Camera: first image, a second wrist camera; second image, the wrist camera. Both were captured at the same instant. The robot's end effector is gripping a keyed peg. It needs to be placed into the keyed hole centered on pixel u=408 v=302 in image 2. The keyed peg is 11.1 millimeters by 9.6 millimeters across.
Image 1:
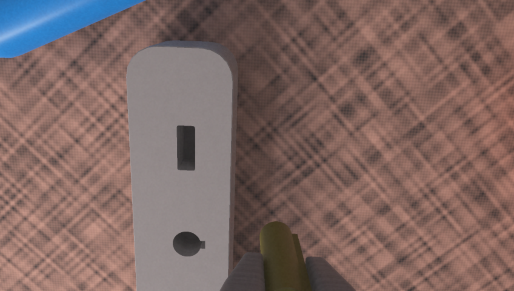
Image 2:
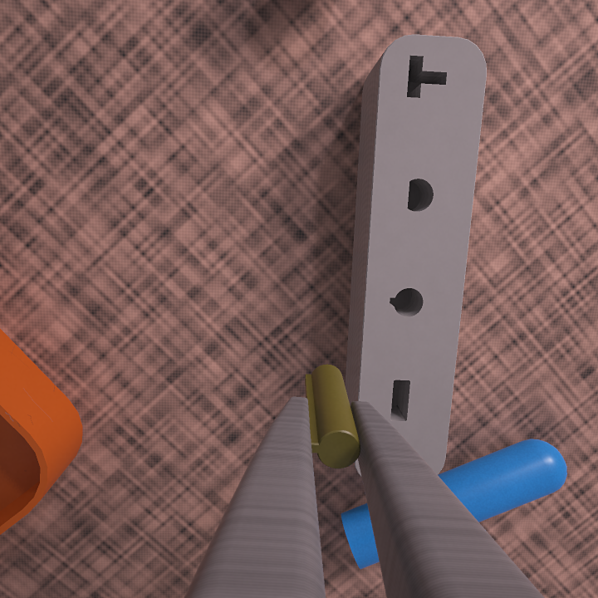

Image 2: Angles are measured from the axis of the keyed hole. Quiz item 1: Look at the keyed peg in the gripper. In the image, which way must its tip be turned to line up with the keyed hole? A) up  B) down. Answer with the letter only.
B

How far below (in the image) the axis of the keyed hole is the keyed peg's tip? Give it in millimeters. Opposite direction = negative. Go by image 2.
17

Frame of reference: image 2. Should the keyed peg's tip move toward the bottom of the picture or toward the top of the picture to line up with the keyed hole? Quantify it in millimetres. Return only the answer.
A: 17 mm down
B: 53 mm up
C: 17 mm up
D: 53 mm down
C

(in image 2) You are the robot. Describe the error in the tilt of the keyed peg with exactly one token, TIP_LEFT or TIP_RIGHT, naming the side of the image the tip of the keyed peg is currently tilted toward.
TIP_RIGHT
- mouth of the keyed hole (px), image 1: (186, 244)
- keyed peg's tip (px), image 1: (275, 235)
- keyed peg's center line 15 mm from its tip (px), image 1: (279, 261)
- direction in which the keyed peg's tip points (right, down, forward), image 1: [-0.02, -0.24, 0.97]
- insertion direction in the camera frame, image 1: [0.01, -0.29, 0.96]
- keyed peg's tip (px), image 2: (326, 378)
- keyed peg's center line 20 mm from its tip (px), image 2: (332, 414)
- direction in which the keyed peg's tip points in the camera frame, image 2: [-0.02, -0.24, 0.97]
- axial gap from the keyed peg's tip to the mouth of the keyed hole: 25 mm
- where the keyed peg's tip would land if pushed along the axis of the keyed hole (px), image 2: (318, 351)
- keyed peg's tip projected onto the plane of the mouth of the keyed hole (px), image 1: (273, 201)

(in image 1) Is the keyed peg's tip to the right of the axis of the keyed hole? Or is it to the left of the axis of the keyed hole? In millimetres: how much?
28 mm right

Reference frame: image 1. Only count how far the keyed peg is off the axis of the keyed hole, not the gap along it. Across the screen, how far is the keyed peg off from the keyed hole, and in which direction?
28 mm to the right

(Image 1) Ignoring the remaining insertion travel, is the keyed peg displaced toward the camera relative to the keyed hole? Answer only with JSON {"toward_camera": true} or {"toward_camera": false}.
{"toward_camera": true}

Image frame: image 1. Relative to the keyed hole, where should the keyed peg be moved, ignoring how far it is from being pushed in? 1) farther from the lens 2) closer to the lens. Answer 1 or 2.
1
